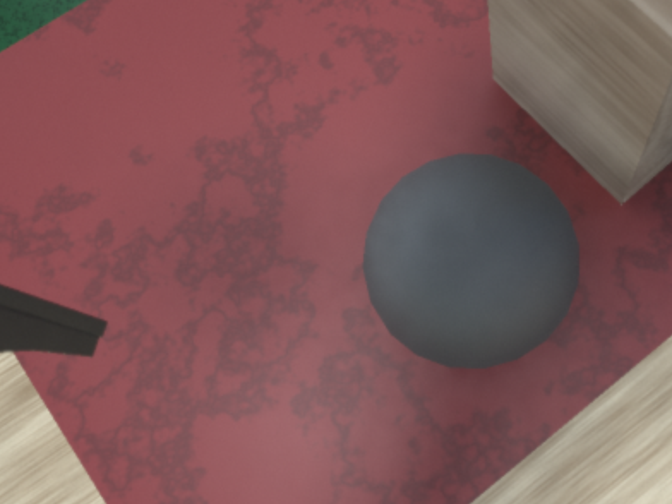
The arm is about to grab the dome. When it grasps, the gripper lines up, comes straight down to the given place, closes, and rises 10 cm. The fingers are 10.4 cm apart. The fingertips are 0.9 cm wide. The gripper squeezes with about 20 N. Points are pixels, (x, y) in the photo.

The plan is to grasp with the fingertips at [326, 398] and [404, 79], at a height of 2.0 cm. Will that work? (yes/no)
no
